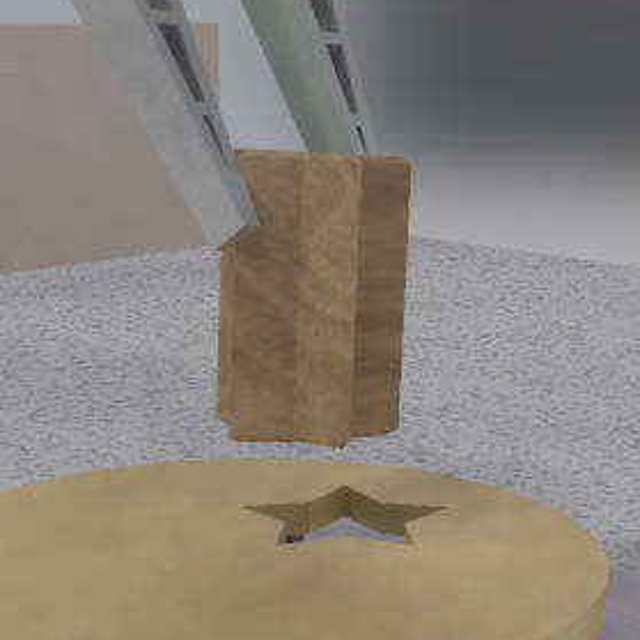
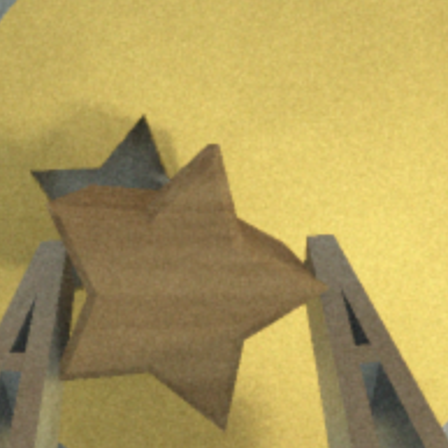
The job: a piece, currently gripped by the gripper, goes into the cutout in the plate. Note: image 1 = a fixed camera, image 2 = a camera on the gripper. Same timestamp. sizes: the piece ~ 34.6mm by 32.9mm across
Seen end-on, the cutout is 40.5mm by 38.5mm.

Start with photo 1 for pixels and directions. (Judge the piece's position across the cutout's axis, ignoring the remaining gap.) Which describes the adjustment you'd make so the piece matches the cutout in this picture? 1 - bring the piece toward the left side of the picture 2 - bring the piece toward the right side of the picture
2

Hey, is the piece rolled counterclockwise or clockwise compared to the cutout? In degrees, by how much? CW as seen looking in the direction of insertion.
clockwise, 8 degrees

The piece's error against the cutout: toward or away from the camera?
Toward

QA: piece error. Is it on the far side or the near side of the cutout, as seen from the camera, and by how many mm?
Near side, 3.6 mm

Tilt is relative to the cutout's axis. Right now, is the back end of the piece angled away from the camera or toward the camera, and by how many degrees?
Away from the camera, 5 degrees

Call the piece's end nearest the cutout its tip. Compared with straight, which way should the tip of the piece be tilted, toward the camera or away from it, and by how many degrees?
Away from the camera, 5°
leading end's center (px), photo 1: (301, 434)
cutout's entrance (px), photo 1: (345, 516)
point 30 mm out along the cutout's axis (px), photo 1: (346, 360)
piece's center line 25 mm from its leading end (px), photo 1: (307, 298)
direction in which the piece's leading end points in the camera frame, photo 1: [-0.05, 0.98, 0.17]
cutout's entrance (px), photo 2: (127, 221)
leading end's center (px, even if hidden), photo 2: (177, 243)
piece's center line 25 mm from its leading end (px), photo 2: (176, 263)
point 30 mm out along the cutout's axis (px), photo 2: (131, 230)
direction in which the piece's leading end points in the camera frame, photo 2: [-0.01, 0.07, 1.00]
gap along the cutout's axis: 17.0 mm
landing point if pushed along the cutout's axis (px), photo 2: (170, 237)
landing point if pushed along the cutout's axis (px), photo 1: (301, 522)
